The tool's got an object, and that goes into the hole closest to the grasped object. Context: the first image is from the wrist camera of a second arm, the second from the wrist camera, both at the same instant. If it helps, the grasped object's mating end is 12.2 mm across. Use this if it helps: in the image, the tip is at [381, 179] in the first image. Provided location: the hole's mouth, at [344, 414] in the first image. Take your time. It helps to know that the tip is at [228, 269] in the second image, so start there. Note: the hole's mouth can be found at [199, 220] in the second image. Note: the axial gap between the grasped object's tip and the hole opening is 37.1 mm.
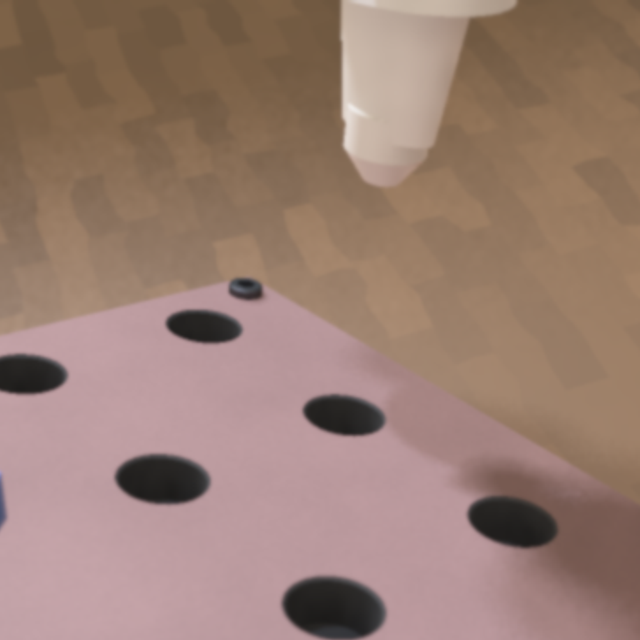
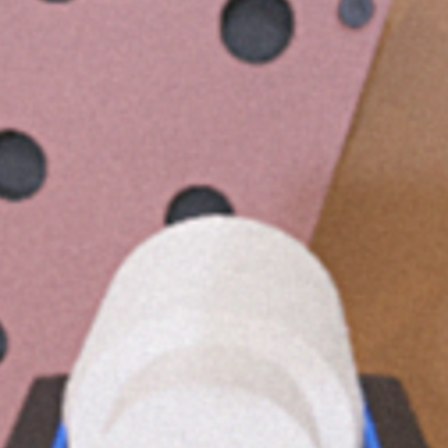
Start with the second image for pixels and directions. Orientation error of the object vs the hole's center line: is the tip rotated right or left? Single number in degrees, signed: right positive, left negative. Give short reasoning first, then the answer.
Tip at [228, 269]
50 mm back along its center line: [214, 413]
If it were straight, that would be at [234, 413]
The difference has a component of 20.0 px left
At about 9.64 px/mm, that's 20.0 / 9.64 = 2.1 mm
Its rear end leans asin(2.1 / 50) = 2° that way, so its tip points right
Answer: 2

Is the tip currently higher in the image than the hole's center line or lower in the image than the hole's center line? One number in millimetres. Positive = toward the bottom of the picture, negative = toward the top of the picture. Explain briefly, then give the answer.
Tip at [228, 269], hole at [199, 220]
Gap along the axis ≈ 37.1 mm
Pushed straight in, it lands at [226, 209]
Its miss has a component of 10.8 px toward the top of the picture
Scale that way ≈ 5.33 px/mm
Offset = 10.8 / 5.33 = 2.0 mm
Answer: -2.0

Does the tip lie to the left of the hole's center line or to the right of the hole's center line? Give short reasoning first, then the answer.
Tip at [228, 269], hole at [199, 220]
Gap along the axis ≈ 37.1 mm
Pushed straight in, it lands at [226, 209]
Its miss has a component of 26.7 px right
Scale that way ≈ 5.42 px/mm
Offset = 26.7 / 5.42 = 4.9 mm
Answer: right
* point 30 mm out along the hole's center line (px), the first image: [370, 237]
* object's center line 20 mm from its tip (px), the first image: [399, 42]
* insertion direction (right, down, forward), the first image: [-0.15, 0.84, 0.53]
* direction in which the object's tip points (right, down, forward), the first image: [-0.13, 0.82, 0.56]
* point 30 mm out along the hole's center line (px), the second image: [197, 268]
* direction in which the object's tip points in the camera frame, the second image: [0.04, -0.40, 0.91]
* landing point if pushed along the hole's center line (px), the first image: [348, 399]

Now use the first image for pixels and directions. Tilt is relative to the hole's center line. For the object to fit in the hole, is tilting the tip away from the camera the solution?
No

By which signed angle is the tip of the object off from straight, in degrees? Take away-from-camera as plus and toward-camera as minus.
+2°
